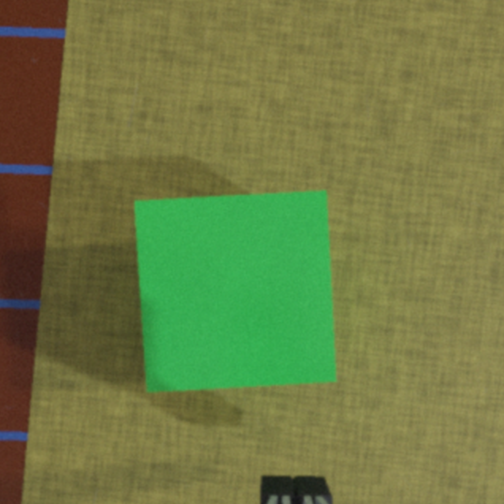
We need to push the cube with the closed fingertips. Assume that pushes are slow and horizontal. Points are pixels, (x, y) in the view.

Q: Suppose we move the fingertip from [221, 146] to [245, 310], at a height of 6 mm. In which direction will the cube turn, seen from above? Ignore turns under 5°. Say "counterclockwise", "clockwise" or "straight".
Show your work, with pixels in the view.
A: In the view, it goes mostly down.
The center of mass is at [241, 297]. Projected to the push's height, it's at [244, 300].
The push's line passes through the center of mass.
Pushing down, through the center of mass, slides it with almost no turn.
Answer: straight
